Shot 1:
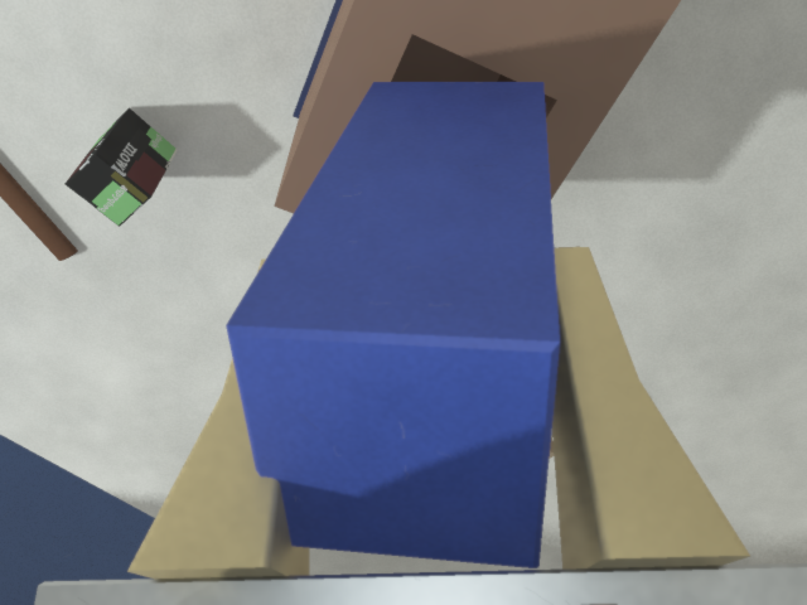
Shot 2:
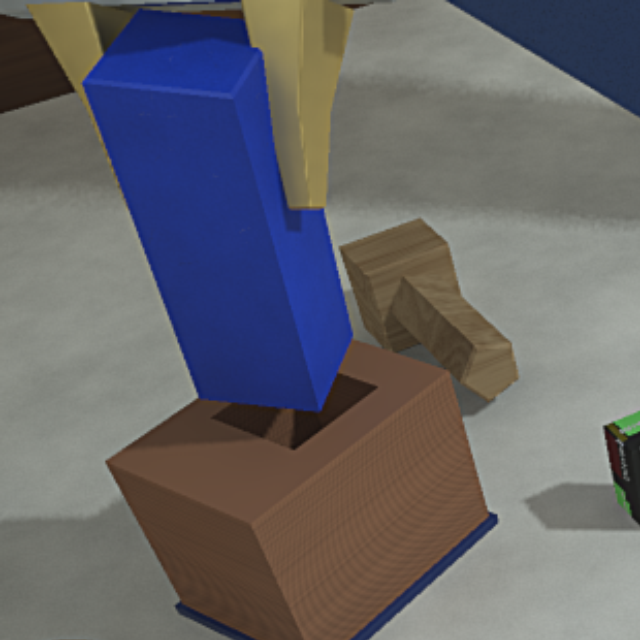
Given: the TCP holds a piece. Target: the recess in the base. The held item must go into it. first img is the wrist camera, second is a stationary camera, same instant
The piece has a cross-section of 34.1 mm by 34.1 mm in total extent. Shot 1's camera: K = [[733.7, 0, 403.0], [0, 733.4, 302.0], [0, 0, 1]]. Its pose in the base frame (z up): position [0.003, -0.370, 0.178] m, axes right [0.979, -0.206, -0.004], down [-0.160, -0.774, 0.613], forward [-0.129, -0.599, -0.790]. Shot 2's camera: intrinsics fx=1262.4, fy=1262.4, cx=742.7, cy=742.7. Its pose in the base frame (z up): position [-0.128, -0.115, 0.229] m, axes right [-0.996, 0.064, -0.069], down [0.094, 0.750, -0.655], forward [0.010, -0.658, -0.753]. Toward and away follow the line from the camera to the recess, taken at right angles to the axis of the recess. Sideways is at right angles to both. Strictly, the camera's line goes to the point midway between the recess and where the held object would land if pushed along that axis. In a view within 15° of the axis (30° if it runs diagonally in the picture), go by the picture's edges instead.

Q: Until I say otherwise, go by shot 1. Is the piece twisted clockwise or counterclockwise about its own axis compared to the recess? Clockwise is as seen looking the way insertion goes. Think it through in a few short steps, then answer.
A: Across its tip, its midline runs from (382, 159) to (534, 161)
Matched to the recess, that would run from (388, 126) to (524, 193)
So it's rolled about 27° counterclockwise
=> counterclockwise
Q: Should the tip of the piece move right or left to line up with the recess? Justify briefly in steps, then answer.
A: Tip at (457, 160), recess at (450, 137)
Gap along the axis ≈ 11.2 mm
Pushed straight in, it lands at (454, 137)
Its miss has a component of 4.4 px right
Scale that way ≈ 4.45 px/mm
Offset = 4.4 / 4.45 = 1.0 mm
=> left
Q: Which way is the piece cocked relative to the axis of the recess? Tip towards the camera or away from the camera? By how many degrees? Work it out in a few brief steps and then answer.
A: If it were straight, the piece would be seen about 27° from end-on
It's seen about 22° from end-on
Its tail end leans 27 - 22 = 5° towards the camera, so its tip points away from the camera
=> 5 degrees away
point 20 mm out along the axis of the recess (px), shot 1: (455, 179)
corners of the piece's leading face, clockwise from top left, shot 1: (378, 84), (539, 84), (530, 230), (386, 226)
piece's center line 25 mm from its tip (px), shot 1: (446, 211)
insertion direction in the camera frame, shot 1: [0.00, -0.61, 0.79]
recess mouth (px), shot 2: (295, 402)
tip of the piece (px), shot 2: (278, 368)
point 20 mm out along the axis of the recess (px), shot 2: (271, 341)
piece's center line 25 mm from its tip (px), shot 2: (256, 293)
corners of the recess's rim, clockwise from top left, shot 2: (210, 417), (296, 358), (379, 386), (294, 450)
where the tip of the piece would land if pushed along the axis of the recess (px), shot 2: (292, 401)
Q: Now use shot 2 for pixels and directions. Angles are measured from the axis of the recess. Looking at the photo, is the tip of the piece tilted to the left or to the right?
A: To the left.
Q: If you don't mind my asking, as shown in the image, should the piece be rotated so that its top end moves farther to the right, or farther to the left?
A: Its top end should move 4° farther to the left.
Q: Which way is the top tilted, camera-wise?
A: Toward the camera.
